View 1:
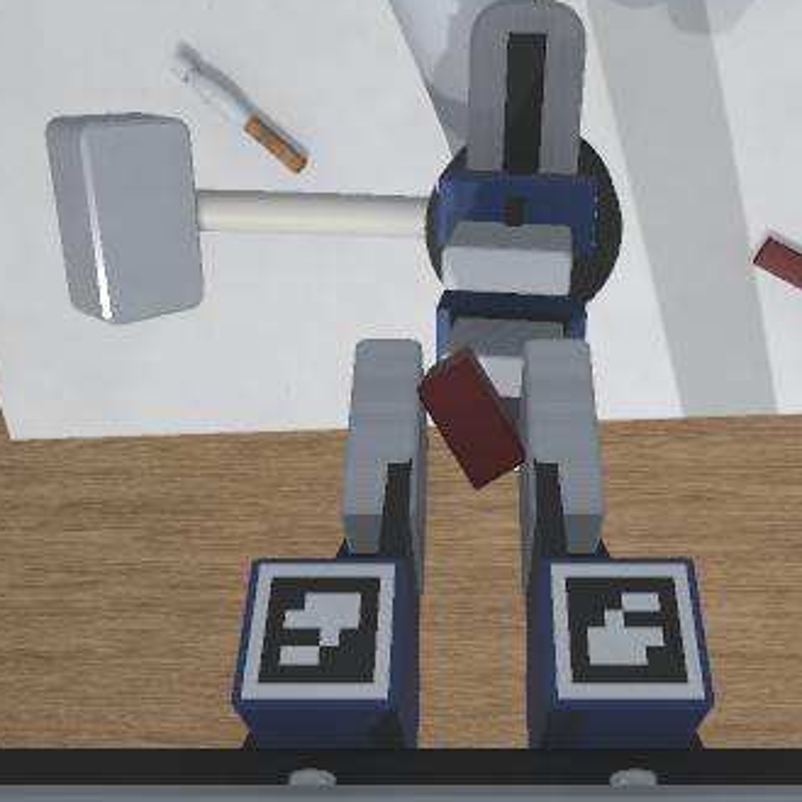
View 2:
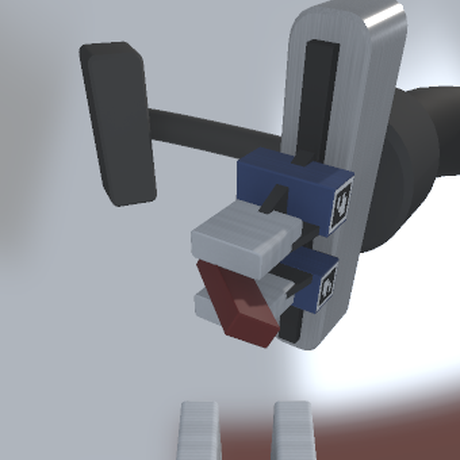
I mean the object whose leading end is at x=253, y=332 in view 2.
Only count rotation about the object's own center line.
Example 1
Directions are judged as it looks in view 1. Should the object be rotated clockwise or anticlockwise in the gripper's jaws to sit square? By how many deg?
clockwise, 31°

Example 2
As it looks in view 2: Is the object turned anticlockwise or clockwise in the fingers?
clockwise
